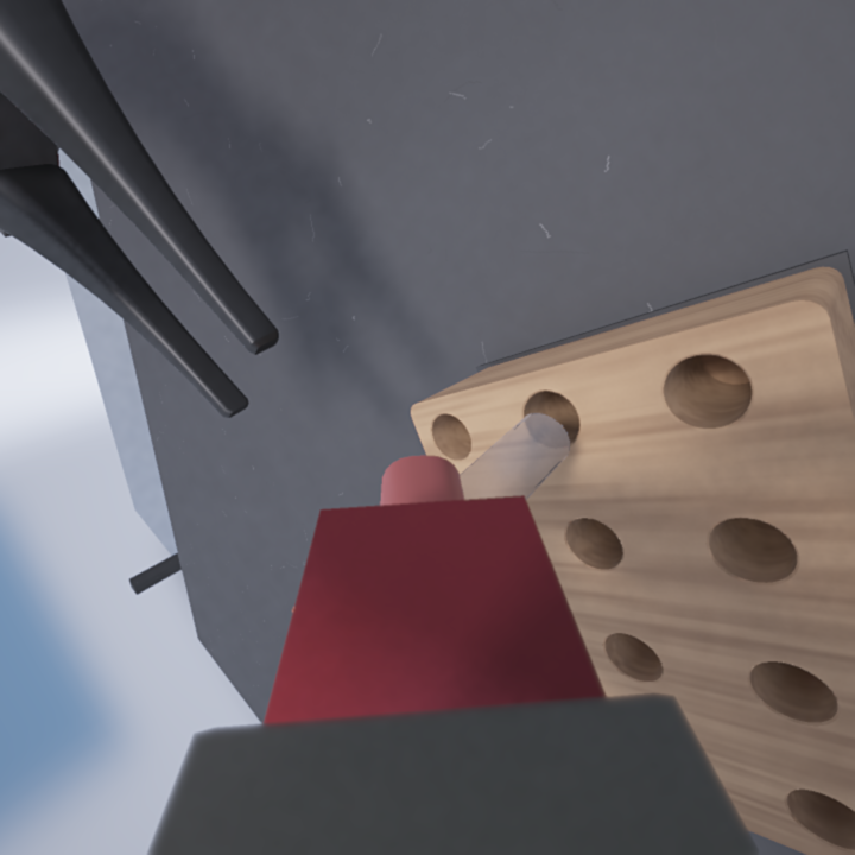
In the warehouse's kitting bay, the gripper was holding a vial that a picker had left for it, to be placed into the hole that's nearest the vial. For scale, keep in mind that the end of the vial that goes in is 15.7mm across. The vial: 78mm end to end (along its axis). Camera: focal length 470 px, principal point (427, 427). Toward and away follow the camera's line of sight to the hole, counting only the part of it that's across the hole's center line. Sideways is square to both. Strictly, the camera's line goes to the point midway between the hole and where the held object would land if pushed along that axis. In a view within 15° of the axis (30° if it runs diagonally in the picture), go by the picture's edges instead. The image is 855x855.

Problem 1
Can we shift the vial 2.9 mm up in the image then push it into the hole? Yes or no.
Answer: No. Tilt the vial's back end 4.4° up in the image and 8.3° toward the camera, pivoting on its leading end. Then make that move, and guide it straight in.
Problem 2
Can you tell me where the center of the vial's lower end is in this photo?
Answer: (545, 436)
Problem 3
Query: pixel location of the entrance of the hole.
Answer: (549, 420)
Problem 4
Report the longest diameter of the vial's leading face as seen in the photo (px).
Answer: 52 px
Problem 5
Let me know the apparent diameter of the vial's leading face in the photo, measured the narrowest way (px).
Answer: 36 px
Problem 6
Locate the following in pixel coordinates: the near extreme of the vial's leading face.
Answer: (561, 425)
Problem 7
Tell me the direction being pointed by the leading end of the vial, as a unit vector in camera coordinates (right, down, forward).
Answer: [0.66, -0.49, 0.57]
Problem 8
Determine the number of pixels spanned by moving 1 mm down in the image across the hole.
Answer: 3.5
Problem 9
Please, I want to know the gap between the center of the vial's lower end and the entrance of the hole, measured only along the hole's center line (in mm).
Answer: 6.4 mm
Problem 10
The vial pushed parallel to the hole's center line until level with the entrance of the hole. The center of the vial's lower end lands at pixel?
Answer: (556, 428)
